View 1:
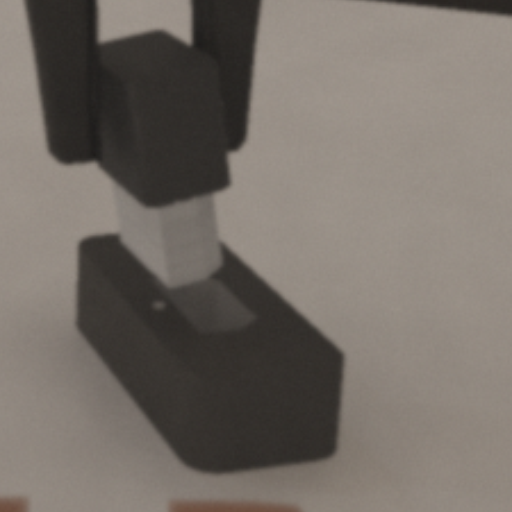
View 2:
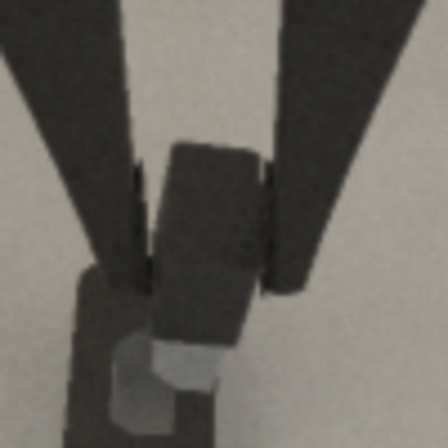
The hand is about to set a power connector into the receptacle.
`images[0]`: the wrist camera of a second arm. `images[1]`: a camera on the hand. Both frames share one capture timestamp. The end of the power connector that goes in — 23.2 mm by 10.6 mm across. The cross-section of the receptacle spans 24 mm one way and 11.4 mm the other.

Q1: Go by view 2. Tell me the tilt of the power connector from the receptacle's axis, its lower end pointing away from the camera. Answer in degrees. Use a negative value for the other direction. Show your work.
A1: If it were straight, the power connector would be seen about 39° from end-on
It's seen about 37° from end-on
Its tail end leans 39 - 37 = 2° closer to the camera, so its lower end points farther from the camera
Answer: +2
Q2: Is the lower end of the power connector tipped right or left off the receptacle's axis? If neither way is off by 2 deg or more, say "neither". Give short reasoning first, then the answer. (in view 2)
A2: Lower end at (182, 335)
30 mm back along its center line: (210, 224)
If it were straight, that would be at (177, 217)
The difference has a component of 31.8 px right
At about 6.26 px/mm, that's 31.8 / 6.26 = 5.1 mm
Its tail end leans asin(5.1 / 30) = 10° that way, so its lower end points left
Answer: Left
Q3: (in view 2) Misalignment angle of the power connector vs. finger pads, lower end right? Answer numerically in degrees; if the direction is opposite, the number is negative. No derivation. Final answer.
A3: -10
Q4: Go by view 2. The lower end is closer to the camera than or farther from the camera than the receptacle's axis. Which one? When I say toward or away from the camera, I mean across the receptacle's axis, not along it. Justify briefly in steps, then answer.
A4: View 2: lower end at (182, 335), receptacle at (143, 381)
View 1: lower end at (174, 257), receptacle at (206, 301)
Let g be the gap along the axis, d the offset away from view 2's camera, and s the offset to the right in view 2
s ≈ 7.4 mm
In view 2 it looks 7.4 mm out along the axis: 0.6 g + 0.8 d - 0.02 s = 7.4
In view 1 it looks 7.0 mm out along the axis: 0.92 g - 0.35 d - 0.18 s = 7.0
Solving: g = 9.8 mm, d = 2.1 mm
Answer: Farther
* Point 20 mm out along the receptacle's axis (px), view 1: (212, 191)
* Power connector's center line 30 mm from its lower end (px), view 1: (150, 86)
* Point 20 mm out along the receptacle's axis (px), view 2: (137, 310)
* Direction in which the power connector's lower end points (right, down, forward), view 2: [-0.17, 0.64, 0.75]
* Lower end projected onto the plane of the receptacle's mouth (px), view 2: (183, 369)
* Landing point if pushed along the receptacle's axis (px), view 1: (171, 312)
